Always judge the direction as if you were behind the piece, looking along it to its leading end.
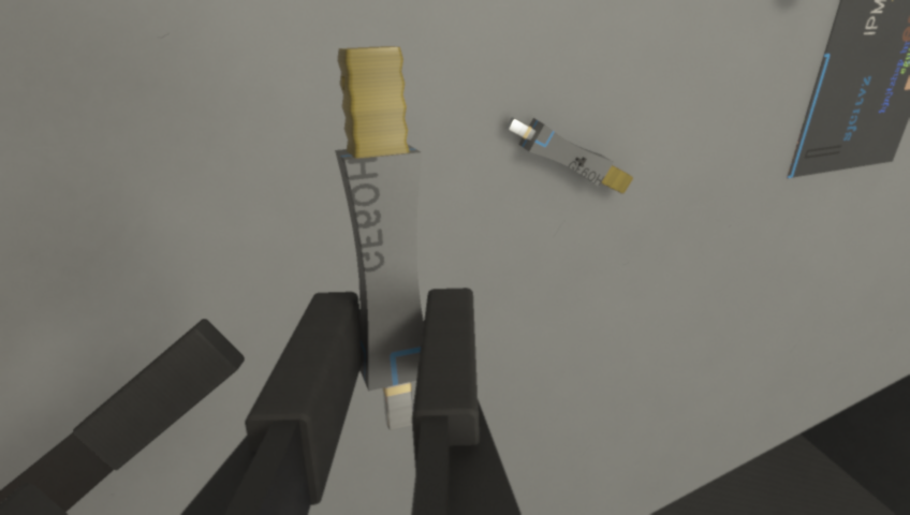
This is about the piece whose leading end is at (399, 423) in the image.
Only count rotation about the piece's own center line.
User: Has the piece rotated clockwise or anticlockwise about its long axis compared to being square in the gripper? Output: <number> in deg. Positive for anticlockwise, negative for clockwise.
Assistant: +20
